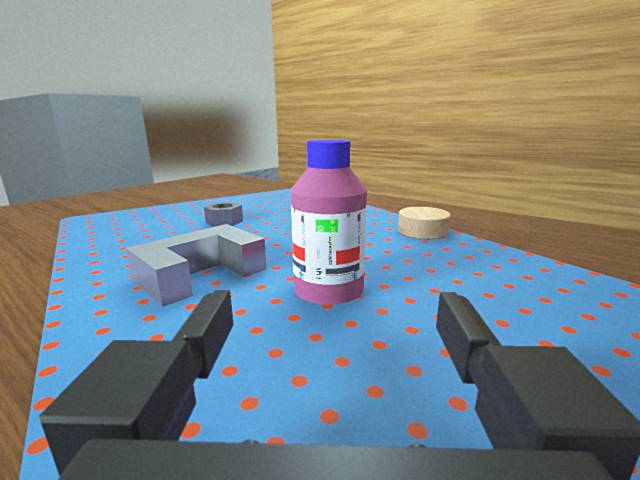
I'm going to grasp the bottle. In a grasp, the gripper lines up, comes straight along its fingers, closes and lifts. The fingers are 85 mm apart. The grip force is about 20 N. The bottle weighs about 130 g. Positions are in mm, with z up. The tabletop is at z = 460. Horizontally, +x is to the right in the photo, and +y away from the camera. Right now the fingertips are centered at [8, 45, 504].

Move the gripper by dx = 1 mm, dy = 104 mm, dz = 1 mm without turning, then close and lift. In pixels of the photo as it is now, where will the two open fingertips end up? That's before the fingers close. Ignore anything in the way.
[268, 230] and [391, 230]

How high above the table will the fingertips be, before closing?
45 mm

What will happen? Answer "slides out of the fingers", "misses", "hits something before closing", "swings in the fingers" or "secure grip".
secure grip
